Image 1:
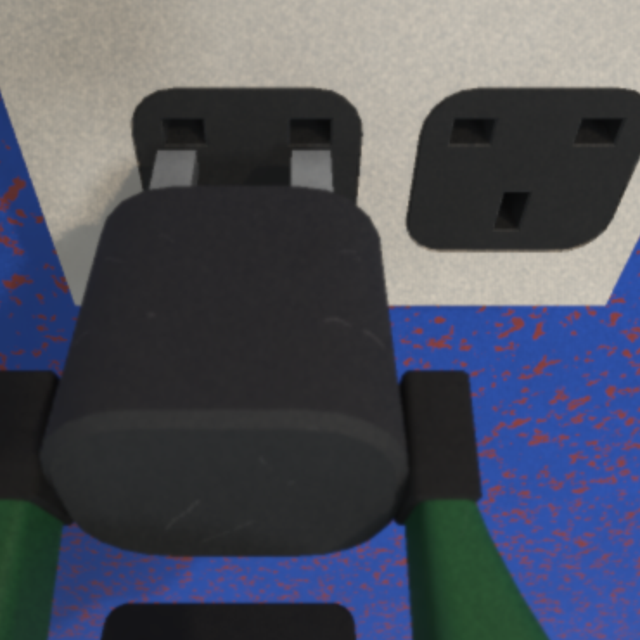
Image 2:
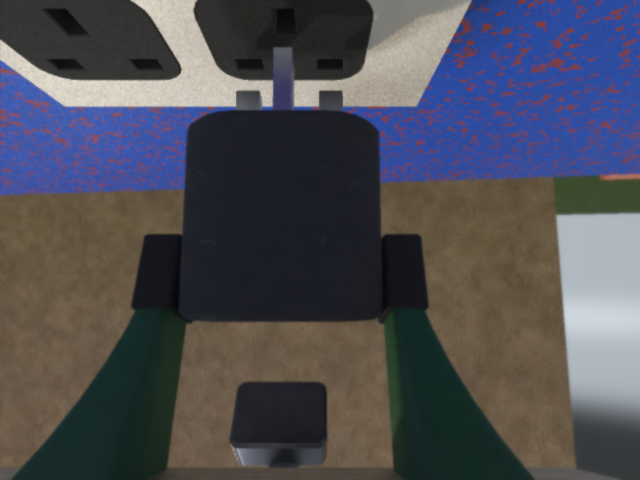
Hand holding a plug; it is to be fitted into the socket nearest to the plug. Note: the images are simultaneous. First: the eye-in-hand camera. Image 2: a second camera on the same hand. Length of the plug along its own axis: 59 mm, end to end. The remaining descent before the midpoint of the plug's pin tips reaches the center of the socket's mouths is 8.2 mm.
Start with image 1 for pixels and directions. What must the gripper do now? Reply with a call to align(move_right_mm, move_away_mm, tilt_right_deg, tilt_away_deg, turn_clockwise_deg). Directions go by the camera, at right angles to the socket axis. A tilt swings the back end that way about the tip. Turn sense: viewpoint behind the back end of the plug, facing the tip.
align(0.0, 0.0, 0, 0, 0)
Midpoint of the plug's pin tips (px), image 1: (247, 206)
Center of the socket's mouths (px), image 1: (249, 179)
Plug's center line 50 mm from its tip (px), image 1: (232, 441)
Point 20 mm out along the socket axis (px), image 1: (244, 250)
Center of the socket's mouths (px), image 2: (287, 43)
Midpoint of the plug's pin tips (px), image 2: (287, 74)
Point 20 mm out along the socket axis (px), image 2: (286, 119)
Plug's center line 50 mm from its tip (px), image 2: (284, 277)
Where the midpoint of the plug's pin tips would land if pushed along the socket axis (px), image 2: (287, 43)
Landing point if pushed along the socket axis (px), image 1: (249, 179)
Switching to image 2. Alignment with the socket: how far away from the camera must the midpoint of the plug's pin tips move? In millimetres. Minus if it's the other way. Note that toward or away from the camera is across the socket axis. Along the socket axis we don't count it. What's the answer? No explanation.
0.0
